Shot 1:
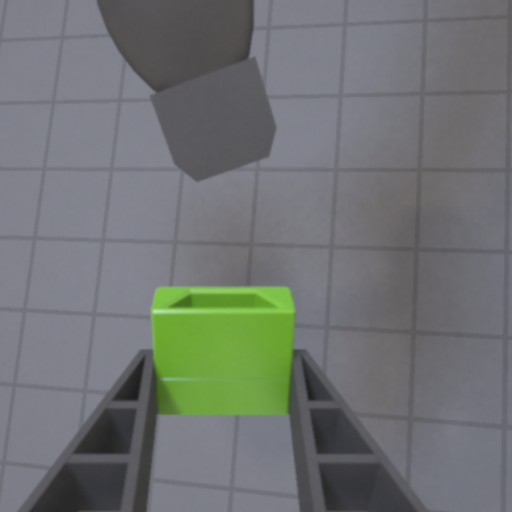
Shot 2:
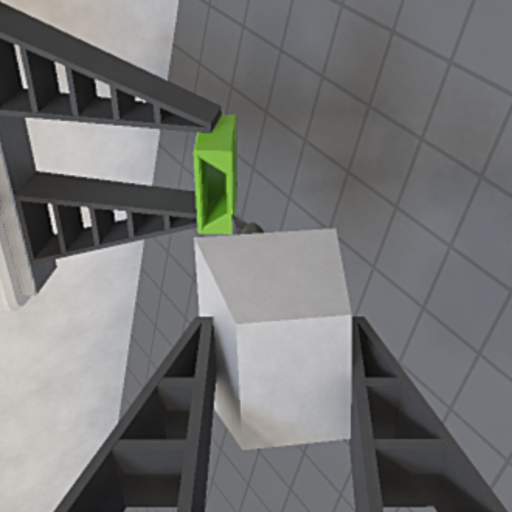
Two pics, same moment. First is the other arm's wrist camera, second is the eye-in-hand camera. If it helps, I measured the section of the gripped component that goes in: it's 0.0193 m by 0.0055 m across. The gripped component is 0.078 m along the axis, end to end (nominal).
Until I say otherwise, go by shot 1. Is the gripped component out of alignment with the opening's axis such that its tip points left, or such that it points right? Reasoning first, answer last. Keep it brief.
Tip at (232, 168)
20 mm back along its center line: (195, 57)
If it were straight, that would be at (233, 50)
The difference has a component of 38.0 px left
At about 5.83 px/mm, that's 38.0 / 5.83 = 6.5 mm
Its rear end leans asin(6.5 / 20) = 19° that way, so its tip points right
=> right
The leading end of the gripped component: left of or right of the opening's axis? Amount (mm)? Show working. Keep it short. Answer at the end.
Tip at (232, 168), opening at (223, 298)
Gap along the axis ≈ 22.5 mm
Pushed straight in, it lands at (231, 279)
Its miss has a component of 8.6 px right
Scale that way ≈ 5.1 px/mm
Offset = 8.6 / 5.1 = 1.7 mm
=> right, 1.7 mm
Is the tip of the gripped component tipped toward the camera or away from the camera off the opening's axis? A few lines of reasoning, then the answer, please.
If it were straight, the gripped component would be seen about 76° from end-on
It's seen about 85° from end-on
Its rear end leans 85 - 76 = 9° away from the camera, so its tip points toward the camera
=> toward
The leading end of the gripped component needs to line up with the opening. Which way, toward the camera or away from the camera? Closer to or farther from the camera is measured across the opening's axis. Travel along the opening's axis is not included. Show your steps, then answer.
Shot 1: tip at (232, 168), opening at (223, 298)
Shot 2: tip at (242, 246), opening at (214, 194)
Let g be the gap along the axis, d the offset away from shot 1's camera, and s the offset to the right in shot 1
s ≈ 1.7 mm
In shot 1 it looks 23.9 mm out along the axis: 0.9 g + 0.45 d = 23.9
In shot 2 it looks 8.7 mm across the axis (right is positive): 0.99 d + 0.14 s = 8.7
Solving: g = 22.3 mm, d = 8.5 mm
=> toward
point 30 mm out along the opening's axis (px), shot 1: (223, 136)
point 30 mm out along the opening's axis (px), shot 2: (205, 257)
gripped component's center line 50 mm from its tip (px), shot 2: (269, 317)
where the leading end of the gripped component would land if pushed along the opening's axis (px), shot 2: (245, 200)
